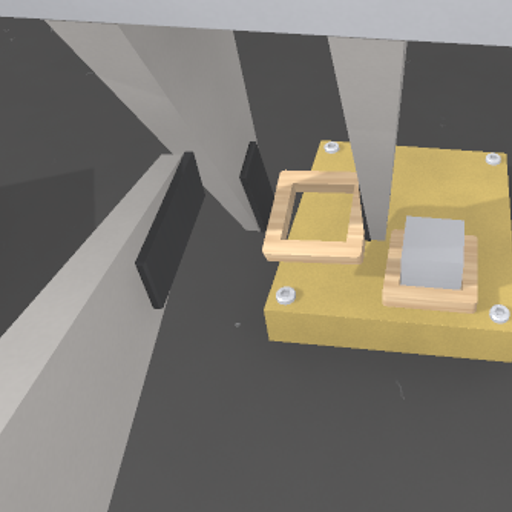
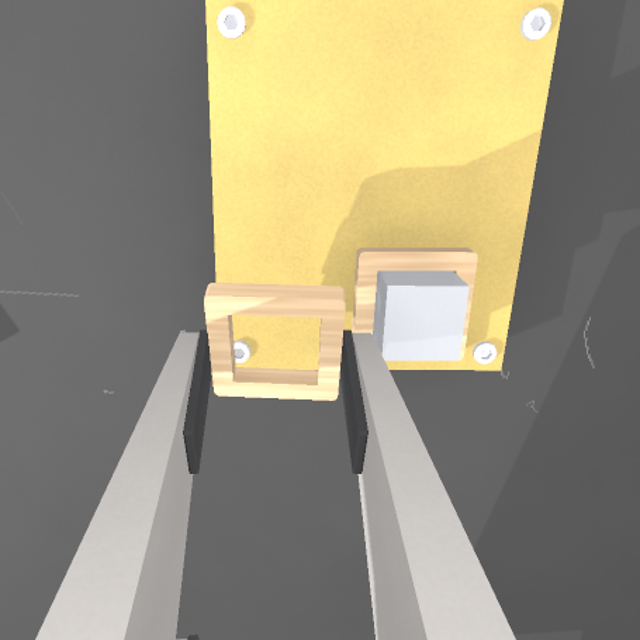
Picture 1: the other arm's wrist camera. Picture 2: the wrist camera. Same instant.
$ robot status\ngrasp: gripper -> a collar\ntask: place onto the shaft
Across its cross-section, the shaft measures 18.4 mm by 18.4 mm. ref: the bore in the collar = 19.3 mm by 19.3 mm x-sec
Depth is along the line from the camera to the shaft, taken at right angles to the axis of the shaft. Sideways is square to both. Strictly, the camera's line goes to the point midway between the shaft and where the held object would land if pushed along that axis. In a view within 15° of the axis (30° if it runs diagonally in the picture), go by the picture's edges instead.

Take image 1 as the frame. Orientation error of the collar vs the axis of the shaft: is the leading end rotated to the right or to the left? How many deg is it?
Right, 6 degrees

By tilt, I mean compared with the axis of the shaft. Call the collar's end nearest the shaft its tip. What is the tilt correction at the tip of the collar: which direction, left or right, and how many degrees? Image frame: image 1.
Left, 6°

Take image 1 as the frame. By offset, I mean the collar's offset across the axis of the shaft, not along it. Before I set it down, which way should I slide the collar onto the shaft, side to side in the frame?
Right

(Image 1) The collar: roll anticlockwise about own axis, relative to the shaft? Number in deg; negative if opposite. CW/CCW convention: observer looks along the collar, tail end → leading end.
0

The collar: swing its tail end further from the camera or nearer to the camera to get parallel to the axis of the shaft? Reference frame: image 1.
Further

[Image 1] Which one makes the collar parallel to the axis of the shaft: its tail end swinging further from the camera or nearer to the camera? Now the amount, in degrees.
Further, 17 degrees

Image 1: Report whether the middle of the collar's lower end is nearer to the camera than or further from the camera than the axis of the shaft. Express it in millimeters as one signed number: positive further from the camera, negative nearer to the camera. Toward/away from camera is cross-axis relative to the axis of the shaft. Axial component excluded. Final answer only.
+3.2

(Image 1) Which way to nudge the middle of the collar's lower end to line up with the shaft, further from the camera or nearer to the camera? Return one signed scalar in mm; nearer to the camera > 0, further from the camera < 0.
+3.2

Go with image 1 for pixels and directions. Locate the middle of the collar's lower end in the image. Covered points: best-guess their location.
(321, 219)

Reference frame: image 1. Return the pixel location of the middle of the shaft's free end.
(433, 238)

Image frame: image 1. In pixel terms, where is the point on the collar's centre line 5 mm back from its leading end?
(318, 211)

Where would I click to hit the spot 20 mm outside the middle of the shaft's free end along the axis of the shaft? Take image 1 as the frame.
(437, 188)

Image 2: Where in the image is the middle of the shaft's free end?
(424, 324)

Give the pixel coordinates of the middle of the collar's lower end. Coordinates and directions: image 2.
(276, 336)

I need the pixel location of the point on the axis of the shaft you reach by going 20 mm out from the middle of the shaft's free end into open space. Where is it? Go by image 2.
(449, 359)

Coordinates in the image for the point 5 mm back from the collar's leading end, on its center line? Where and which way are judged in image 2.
(274, 351)

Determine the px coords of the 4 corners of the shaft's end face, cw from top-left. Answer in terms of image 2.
(387, 285), (469, 286), (459, 360), (381, 360)

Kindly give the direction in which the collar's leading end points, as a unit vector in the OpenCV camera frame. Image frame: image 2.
[0.07, -0.64, 0.77]

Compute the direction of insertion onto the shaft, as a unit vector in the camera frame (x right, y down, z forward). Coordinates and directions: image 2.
[0.00, -0.37, 0.93]

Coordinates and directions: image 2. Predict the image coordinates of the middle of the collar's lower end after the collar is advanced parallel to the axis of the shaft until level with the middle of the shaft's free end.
(276, 328)

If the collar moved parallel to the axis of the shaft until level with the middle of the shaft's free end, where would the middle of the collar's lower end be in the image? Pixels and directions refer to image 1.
(322, 232)
